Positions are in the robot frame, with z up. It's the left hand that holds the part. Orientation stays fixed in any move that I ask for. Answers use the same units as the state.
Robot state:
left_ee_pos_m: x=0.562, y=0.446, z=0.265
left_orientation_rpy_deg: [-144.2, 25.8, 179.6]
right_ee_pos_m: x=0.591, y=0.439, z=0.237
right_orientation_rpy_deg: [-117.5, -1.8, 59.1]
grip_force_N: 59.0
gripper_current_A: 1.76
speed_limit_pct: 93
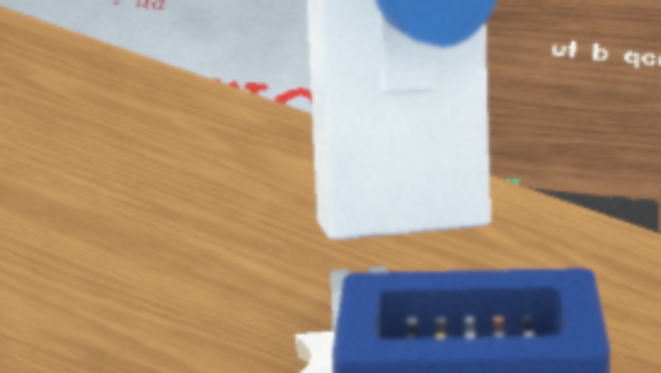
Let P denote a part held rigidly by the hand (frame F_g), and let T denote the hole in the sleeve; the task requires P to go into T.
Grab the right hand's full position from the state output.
x=0.591, y=0.439, z=0.237
